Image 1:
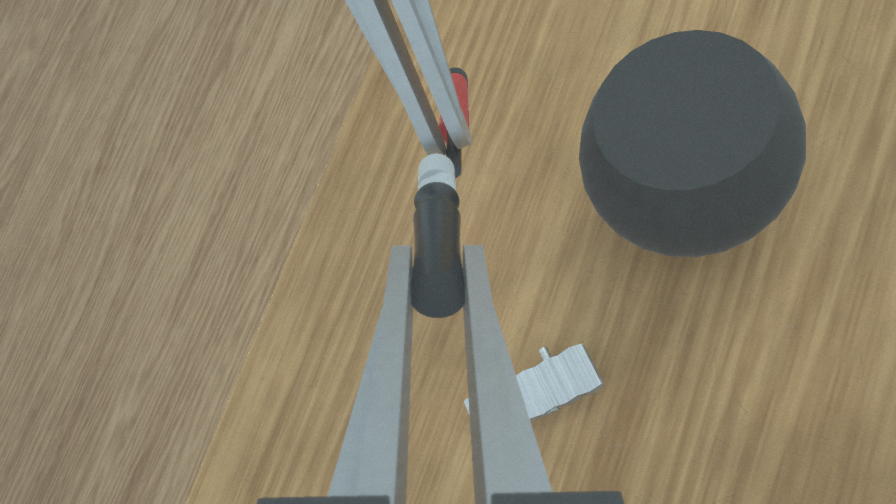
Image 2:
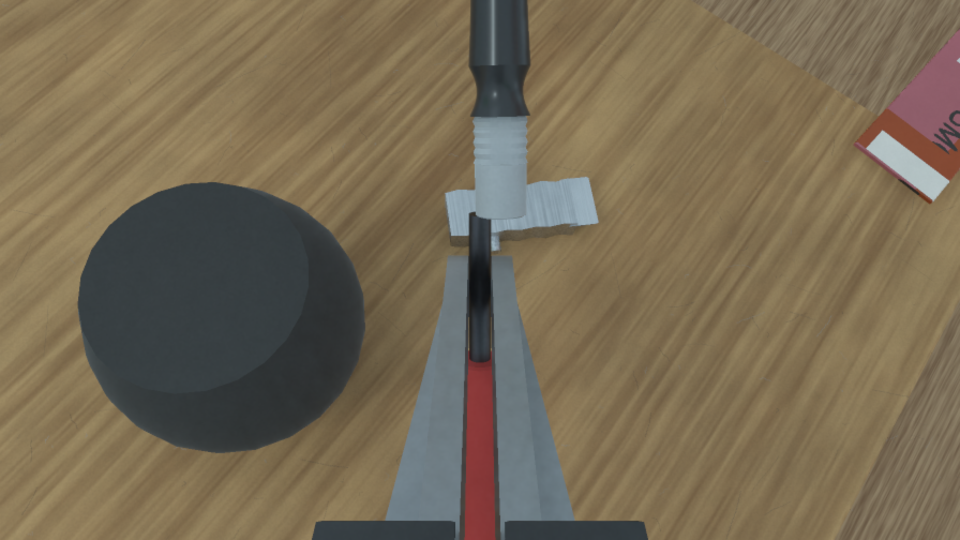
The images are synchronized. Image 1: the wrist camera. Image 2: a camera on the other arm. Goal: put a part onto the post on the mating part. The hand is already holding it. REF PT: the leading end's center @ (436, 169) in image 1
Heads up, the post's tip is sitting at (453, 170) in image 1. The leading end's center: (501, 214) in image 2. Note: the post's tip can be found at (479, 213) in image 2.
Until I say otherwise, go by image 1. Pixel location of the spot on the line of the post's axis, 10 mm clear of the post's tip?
(453, 184)
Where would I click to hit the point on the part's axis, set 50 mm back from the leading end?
(437, 258)
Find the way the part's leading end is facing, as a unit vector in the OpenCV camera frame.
[-0.02, -0.55, 0.84]
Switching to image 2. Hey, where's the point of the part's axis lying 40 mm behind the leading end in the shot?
(499, 21)
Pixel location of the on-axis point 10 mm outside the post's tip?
(479, 169)
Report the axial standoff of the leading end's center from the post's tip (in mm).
0.4 mm
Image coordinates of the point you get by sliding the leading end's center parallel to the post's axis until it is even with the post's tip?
(501, 216)
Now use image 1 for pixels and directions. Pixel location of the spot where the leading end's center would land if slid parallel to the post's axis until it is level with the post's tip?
(436, 169)
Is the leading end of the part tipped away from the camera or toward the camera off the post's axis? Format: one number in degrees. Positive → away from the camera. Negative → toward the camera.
-1.9
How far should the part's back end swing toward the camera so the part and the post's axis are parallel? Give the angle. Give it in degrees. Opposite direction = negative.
1.9
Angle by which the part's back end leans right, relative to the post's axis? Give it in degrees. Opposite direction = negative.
2.1
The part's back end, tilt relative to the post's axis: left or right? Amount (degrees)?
Right, 2.1°
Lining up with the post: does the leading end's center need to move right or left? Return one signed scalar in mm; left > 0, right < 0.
-5.4
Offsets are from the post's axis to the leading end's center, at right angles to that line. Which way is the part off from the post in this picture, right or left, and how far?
Left, 5.4 mm
